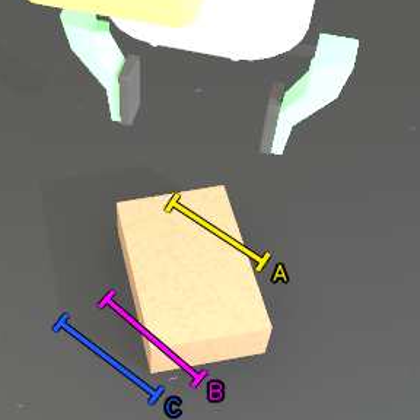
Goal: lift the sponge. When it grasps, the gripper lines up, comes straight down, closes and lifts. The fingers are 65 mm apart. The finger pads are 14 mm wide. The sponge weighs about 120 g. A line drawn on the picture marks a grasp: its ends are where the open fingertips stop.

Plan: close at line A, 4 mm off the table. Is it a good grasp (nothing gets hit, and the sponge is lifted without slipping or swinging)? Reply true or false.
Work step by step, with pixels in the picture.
Open fingertips: (172, 202) and (262, 262)
Way in: clear.
The fingers overlap it by 22 mm from their tips.
They meet a corner or a slope.
That's too steep for friction to hold.
Answer: false
